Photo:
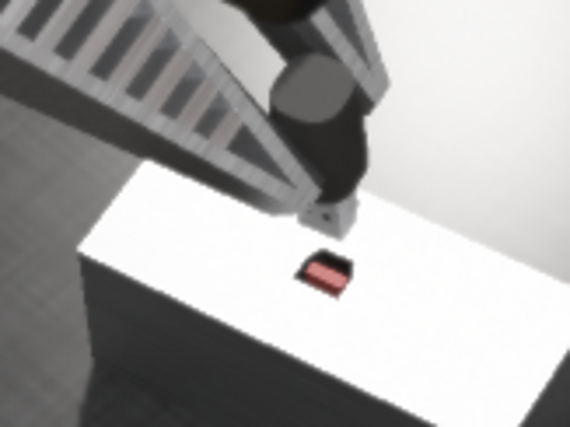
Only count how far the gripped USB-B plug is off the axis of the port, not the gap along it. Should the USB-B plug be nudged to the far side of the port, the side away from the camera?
Yes
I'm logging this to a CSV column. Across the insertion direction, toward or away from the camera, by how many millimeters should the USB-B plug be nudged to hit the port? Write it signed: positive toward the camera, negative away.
-3.3
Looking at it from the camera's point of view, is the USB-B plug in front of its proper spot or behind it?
front
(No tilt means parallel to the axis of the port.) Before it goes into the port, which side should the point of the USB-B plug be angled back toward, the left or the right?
It should be angled back toward the left.
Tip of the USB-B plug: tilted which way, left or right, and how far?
5.1° to the right
